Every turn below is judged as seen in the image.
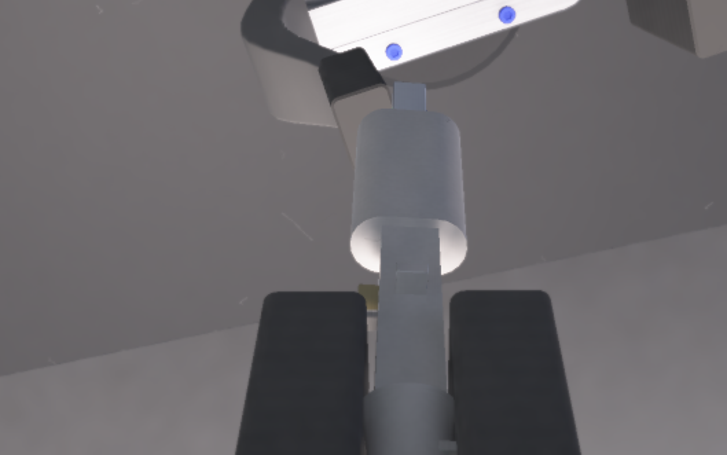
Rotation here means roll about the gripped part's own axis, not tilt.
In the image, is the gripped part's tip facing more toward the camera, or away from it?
Away
